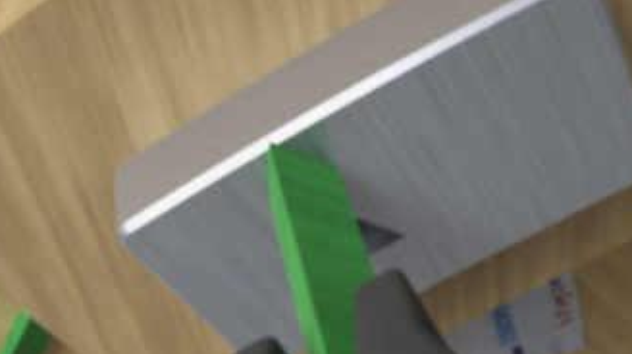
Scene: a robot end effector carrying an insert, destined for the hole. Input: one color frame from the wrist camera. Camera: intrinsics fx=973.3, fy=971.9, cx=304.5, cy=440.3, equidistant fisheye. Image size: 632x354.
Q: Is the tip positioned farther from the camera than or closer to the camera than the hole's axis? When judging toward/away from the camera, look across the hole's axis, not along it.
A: closer

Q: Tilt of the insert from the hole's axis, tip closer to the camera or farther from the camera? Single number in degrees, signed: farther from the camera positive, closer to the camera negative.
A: 1

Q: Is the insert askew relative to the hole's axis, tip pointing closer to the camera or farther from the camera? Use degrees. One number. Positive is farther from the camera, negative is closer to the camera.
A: 1

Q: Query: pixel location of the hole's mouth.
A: x=356, y=241

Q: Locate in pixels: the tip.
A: x=290, y=167

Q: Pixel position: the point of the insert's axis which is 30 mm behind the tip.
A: x=331, y=305

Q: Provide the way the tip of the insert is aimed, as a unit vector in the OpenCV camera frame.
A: [-0.18, -0.78, 0.60]

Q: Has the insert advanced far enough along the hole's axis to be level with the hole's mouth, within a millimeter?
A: yes

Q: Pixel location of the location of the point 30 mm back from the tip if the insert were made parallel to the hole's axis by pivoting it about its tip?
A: x=331, y=308

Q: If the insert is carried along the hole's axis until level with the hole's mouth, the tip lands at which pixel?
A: x=290, y=166
